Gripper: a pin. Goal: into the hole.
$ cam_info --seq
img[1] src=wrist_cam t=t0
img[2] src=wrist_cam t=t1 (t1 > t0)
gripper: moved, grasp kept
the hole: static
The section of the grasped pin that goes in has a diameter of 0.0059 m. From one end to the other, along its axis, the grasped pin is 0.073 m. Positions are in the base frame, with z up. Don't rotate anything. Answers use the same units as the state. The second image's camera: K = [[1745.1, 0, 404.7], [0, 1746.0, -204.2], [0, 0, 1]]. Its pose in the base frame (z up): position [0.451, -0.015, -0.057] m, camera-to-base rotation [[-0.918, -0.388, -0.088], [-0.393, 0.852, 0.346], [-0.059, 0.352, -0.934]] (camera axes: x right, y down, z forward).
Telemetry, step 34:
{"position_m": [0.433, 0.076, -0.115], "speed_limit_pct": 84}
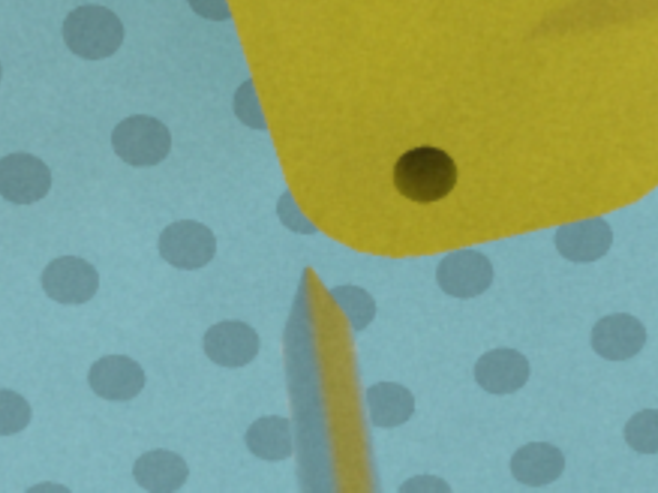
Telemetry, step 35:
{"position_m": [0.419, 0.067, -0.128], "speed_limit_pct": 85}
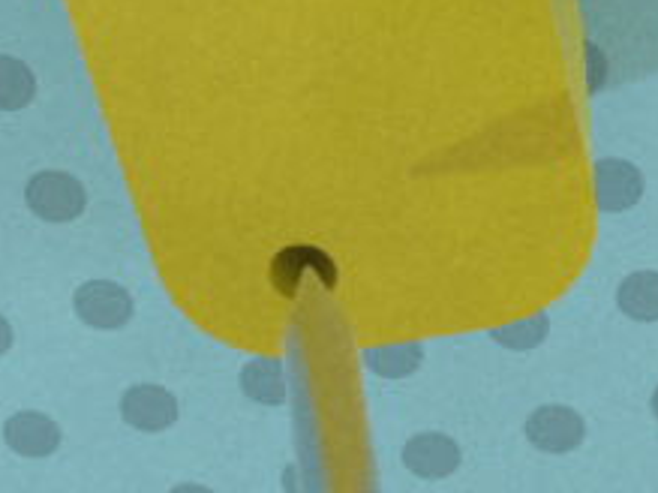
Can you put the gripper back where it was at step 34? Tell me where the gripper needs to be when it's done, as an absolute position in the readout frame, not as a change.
[0.433, 0.076, -0.115]

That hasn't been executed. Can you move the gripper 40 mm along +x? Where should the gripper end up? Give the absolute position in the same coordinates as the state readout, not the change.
[0.459, 0.067, -0.128]

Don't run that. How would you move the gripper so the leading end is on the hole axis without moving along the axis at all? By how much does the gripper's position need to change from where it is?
[-0.001, 0.007, 0.000]
